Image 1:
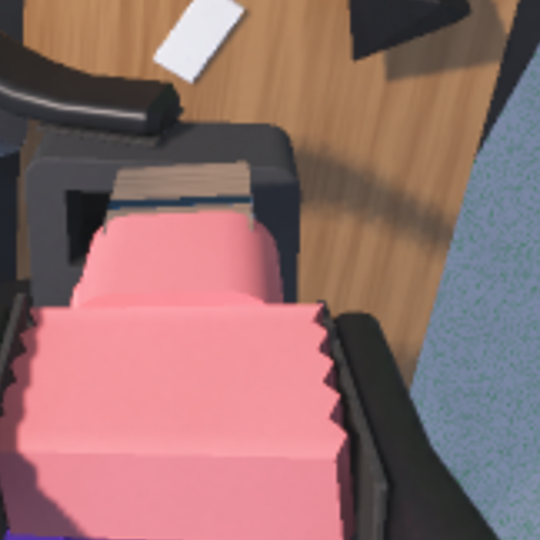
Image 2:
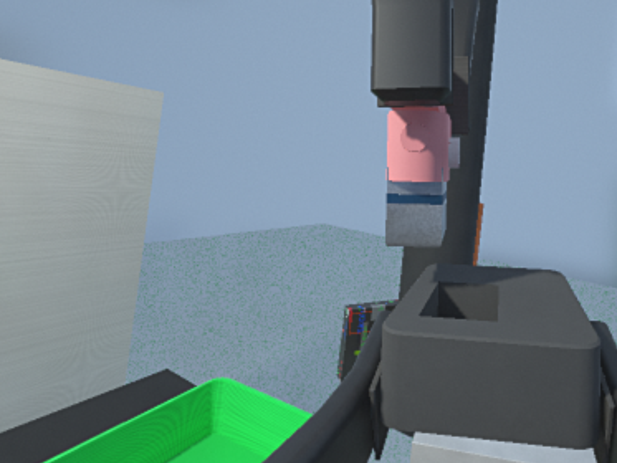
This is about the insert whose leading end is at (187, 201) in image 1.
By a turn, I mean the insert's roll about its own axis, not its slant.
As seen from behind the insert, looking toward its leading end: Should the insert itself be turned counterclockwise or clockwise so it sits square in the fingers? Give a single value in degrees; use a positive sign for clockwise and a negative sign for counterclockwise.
6

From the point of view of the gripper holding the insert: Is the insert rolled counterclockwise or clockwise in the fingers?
Counterclockwise

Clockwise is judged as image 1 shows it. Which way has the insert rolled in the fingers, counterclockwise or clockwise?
Counterclockwise

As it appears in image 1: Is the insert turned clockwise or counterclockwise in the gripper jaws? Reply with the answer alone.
Counterclockwise
